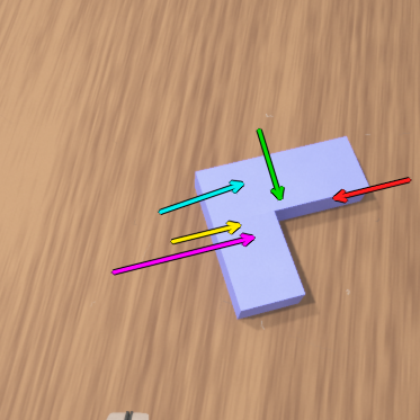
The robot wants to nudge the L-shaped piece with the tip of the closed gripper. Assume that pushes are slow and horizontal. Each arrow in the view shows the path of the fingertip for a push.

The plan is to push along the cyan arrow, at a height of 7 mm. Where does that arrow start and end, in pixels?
From (160, 211) to (241, 184)

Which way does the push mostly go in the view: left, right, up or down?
right

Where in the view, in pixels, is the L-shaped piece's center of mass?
(271, 213)

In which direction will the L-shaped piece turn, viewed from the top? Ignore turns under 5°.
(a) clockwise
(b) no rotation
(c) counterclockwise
a
